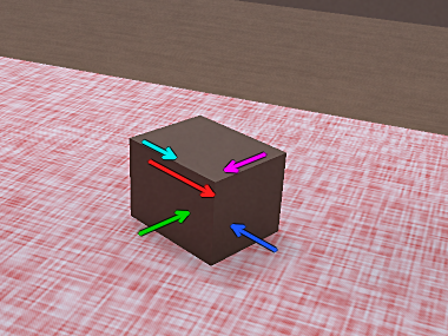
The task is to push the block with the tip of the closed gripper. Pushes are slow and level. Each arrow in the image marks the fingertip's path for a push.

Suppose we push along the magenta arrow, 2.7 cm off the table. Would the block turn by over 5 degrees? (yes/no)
no
